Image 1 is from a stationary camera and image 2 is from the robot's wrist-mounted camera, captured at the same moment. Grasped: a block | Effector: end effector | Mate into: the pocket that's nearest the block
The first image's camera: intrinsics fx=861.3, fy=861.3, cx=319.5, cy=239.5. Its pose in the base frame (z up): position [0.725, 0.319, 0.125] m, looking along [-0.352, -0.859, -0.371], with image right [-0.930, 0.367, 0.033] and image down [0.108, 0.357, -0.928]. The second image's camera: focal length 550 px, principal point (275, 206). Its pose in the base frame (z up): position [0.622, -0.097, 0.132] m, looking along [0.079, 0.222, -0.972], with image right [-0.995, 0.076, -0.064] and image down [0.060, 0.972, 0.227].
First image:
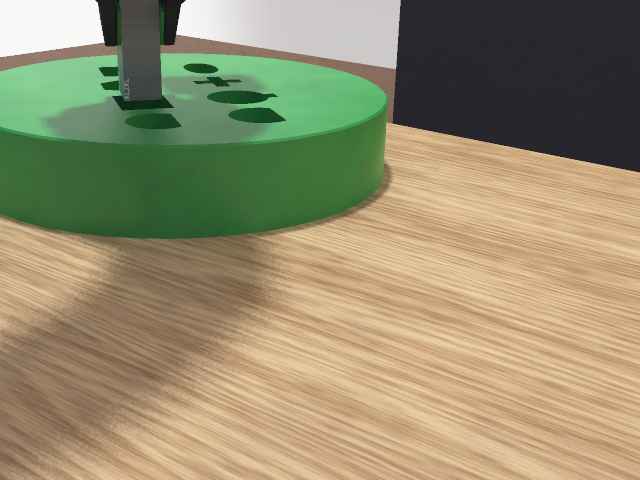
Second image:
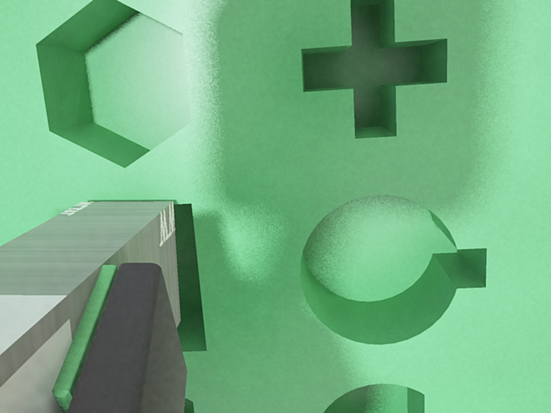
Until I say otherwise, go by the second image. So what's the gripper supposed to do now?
Roll the block 3° anticlockwise, as seen from its tail end. Move the block 4.5 mm toward the bottom of the picture. Then guide it straight in.
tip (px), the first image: (140, 94)
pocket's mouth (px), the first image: (142, 101)
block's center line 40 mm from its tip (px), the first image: (136, 3)
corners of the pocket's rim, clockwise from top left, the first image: (111, 96), (161, 93), (174, 107), (121, 110)
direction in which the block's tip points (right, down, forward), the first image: [-0.03, 0.93, 0.37]
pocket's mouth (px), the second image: (139, 281)
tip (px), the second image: (132, 262)
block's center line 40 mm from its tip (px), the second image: (16, 381)
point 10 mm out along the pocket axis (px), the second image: (121, 303)
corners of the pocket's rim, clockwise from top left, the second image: (69, 209), (191, 203), (206, 351), (91, 354)
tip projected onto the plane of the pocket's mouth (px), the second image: (136, 258)
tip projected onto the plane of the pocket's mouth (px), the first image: (140, 99)
